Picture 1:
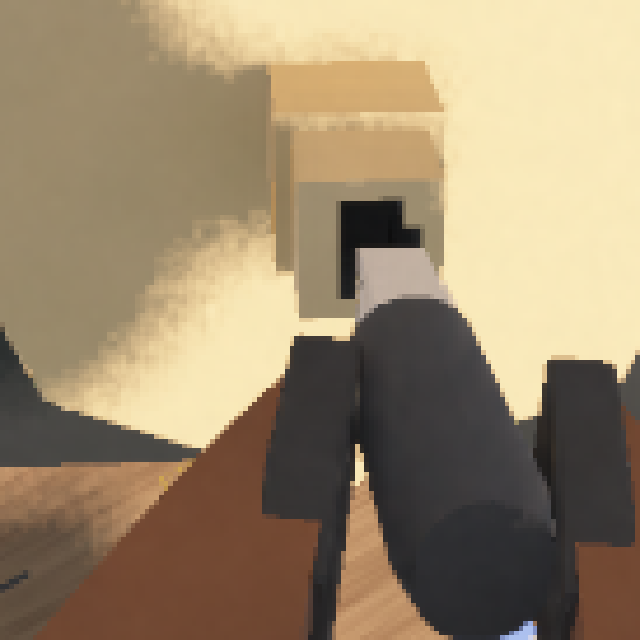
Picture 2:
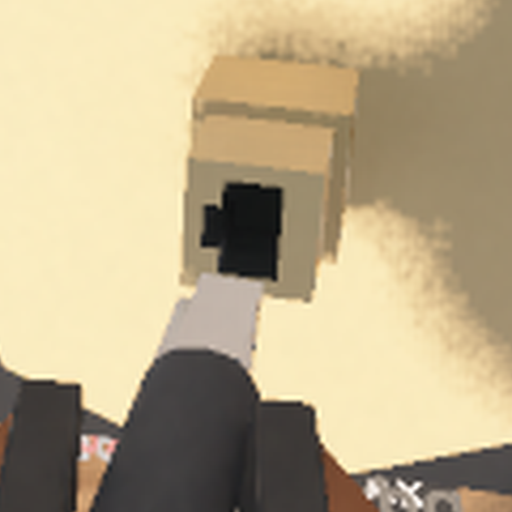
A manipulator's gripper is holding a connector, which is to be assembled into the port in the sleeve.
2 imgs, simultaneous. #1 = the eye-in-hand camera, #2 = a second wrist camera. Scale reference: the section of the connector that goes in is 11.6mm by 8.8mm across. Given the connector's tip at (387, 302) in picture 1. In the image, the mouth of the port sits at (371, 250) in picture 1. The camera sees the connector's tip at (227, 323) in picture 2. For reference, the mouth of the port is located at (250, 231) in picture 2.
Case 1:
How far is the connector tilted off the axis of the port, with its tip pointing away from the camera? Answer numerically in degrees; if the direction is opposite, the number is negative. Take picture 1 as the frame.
4
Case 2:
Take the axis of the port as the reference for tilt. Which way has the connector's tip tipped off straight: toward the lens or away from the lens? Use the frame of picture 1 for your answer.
Away from the lens, by 4°.
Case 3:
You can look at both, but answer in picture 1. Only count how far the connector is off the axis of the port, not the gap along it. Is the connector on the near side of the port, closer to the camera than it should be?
Yes
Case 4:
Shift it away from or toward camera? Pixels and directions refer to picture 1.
Away
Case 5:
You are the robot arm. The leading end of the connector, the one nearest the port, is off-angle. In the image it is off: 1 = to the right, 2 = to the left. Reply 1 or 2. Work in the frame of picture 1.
2
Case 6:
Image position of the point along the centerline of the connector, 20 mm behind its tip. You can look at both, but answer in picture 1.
(419, 389)
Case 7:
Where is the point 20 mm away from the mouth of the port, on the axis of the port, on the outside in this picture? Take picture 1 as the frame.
(389, 335)
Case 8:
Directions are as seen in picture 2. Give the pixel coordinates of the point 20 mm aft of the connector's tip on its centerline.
(190, 433)
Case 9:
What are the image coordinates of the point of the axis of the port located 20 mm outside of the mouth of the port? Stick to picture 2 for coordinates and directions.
(226, 306)
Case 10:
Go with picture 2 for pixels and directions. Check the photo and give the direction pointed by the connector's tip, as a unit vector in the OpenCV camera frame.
[0.25, -0.63, 0.73]
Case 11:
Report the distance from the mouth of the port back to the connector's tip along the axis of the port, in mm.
18 mm
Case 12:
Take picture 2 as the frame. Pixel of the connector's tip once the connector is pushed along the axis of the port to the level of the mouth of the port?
(249, 252)
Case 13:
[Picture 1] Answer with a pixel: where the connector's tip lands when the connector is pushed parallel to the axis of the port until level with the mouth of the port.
(370, 227)
